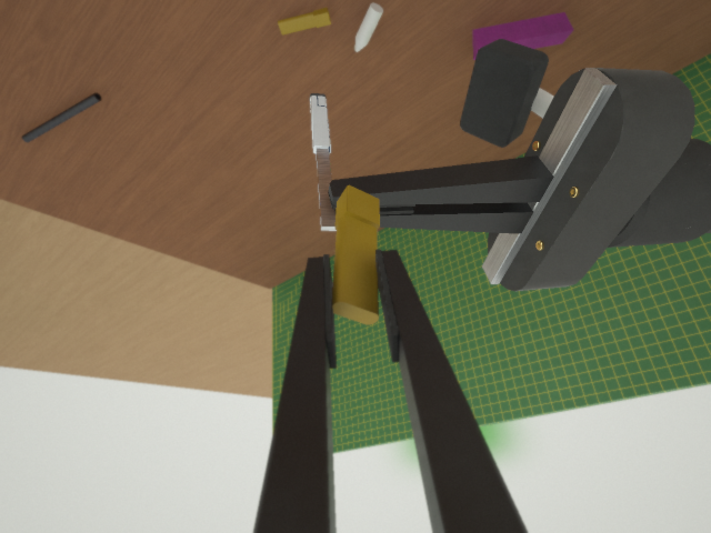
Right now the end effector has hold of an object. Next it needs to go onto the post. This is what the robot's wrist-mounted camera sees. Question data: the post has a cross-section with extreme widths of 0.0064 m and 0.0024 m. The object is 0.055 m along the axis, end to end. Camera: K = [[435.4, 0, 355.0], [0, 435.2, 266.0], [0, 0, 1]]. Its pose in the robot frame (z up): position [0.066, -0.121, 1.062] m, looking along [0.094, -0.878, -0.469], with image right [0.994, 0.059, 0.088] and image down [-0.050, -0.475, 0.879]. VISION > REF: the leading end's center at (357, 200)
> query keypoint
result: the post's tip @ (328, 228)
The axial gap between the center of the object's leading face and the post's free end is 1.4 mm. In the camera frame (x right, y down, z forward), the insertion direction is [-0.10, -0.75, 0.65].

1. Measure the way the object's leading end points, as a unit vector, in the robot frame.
[0.12, -0.26, -0.96]
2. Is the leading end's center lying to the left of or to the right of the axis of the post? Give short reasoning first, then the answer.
Leading end at (357, 200), post at (328, 228)
Gap along the axis ≈ 1.4 mm
Pushed straight on, it lands at (357, 198)
Its miss has a component of 32.0 px to the right
Scale that way ≈ 2.47 px/mm
Offset = 32.0 / 2.47 = 13.0 mm
So: right
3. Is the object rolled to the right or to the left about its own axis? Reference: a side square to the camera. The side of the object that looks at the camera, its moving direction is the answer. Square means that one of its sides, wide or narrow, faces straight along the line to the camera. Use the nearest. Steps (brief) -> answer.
Across its leading end, its midline runs from (342, 193) to (373, 207)
Square to the camera, that would run from (340, 200) to (375, 201)
So it's rolled about 28° to the right
So: right
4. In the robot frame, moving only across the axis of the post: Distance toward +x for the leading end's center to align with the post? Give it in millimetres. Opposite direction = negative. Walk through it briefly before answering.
Move to the right ≈ -12.9 mm, along [0.99, 0.10, -0.02]
Move further from the camera ≈ 14.5 mm, along [0.11, -0.97, 0.22]
x: -12.9 × 0.99 + 14.5 × 0.11 = -11.2 mm
So: -11.2
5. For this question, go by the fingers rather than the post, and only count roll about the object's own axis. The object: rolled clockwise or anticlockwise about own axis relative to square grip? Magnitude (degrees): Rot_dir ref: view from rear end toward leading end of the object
32 degrees clockwise
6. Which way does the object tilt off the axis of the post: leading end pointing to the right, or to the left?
right
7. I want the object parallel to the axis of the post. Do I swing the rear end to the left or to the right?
right
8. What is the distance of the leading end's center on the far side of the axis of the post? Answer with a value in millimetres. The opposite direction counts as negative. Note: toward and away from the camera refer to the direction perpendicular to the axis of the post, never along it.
-14.5
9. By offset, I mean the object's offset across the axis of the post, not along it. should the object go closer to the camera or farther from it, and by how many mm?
farther from the camera, 14.5 mm
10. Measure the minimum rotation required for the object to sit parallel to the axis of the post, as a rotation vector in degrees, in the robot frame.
[2, 7, -2]
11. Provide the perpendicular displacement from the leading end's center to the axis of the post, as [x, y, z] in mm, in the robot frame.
[-11.3, -15.4, 3.5]
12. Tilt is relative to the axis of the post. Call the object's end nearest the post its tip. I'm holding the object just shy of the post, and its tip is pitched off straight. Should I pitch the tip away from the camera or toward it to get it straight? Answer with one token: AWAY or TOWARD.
TOWARD
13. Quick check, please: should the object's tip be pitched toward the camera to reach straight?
Yes
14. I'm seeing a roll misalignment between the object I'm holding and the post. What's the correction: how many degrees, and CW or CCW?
21° CCW
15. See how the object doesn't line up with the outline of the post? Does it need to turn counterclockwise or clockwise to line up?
counterclockwise
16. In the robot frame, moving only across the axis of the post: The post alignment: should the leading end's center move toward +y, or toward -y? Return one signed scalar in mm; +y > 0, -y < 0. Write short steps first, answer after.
Move to the right ≈ -12.9 mm, along [0.99, 0.10, -0.02]
Move further from the camera ≈ 14.5 mm, along [0.11, -0.97, 0.22]
y: -12.9 × 0.1 + 14.5 × -0.97 = -15.4 mm
So: -15.4
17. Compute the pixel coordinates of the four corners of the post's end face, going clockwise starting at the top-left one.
(321, 226), (336, 226), (336, 230), (321, 230)
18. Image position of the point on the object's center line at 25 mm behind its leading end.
(356, 244)
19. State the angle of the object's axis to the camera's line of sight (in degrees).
38
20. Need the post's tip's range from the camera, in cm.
18.3 cm
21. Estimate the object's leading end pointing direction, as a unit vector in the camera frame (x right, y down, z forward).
[0.02, -0.72, 0.69]
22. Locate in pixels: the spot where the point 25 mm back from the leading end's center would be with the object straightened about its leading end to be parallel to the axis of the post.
(365, 246)
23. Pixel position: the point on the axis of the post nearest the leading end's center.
(329, 230)
